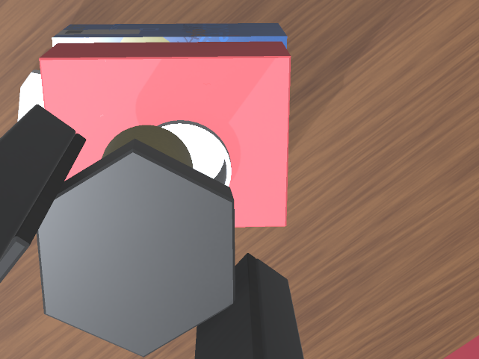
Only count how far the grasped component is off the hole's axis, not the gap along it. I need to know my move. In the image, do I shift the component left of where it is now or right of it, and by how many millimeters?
Right of it, 9.8 mm
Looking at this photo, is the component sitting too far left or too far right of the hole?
It's sitting too far left.
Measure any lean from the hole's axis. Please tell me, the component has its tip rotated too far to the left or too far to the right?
Too far to the left.
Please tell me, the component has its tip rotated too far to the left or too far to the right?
Too far to the left.
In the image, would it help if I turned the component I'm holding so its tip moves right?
Yes
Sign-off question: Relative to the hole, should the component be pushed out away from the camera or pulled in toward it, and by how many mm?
Out away from the camera, 1.5 mm
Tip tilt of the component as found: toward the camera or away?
As found, the tip is tilted 6° away from the camera.
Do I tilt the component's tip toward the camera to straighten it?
Yes.
